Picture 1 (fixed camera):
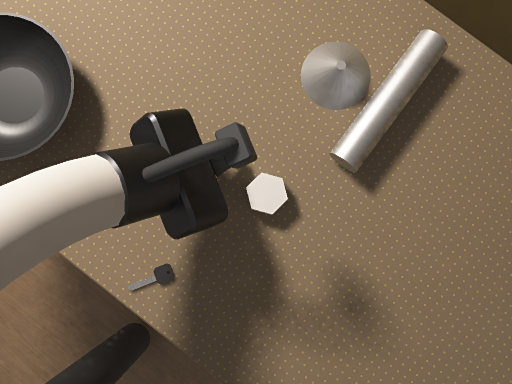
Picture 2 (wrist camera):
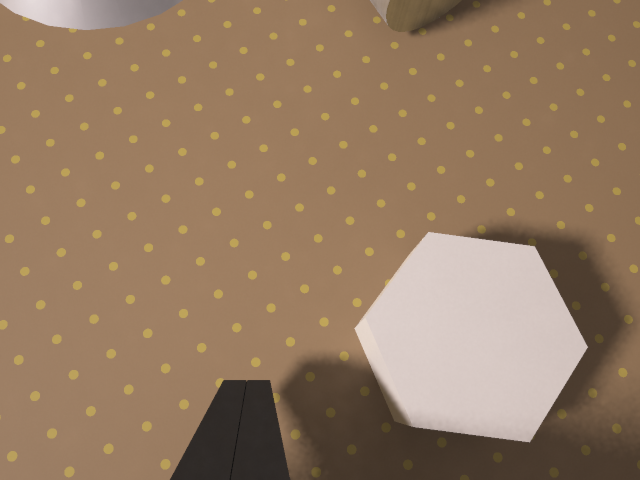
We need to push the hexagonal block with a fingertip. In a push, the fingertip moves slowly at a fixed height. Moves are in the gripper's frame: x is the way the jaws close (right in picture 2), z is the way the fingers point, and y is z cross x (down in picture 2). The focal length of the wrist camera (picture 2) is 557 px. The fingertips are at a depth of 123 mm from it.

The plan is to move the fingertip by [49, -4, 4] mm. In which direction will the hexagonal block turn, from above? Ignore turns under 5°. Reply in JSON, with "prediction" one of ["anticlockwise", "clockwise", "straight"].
{"prediction": "anticlockwise"}
